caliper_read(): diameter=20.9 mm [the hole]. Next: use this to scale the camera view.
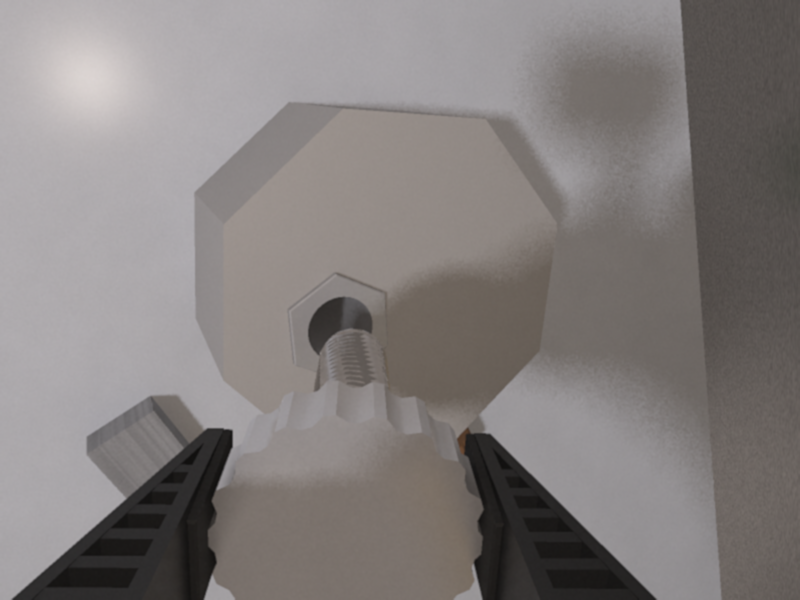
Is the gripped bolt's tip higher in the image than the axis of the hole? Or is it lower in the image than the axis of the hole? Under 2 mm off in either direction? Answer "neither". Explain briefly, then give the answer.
Tip at (353, 359), hole at (340, 329)
Gap along the axis ≈ 12.1 mm
Pushed straight in, it lands at (339, 345)
Its miss has a component of 15.7 px down in the image
Scale that way ≈ 3.04 px/mm
Offset = 15.7 / 3.04 = 5.2 mm
Answer: Lower
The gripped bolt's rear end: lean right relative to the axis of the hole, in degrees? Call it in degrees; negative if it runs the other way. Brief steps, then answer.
Tip at (353, 359)
50 mm back along its center line: (350, 442)
If it were straight, that would be at (427, 438)
The difference has a component of 73.4 px left
At about 4.19 px/mm, that's 73.4 / 4.19 = 17.5 mm
Its rear end leans asin(17.5 / 50) = 20° that way, so its tip points right
Answer: -20
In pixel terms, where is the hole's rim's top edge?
(339, 296)
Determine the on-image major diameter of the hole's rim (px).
68 px
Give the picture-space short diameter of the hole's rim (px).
60 px
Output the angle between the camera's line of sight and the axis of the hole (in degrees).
27°
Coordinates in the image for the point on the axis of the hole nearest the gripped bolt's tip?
(354, 342)
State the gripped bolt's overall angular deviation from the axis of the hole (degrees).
21°
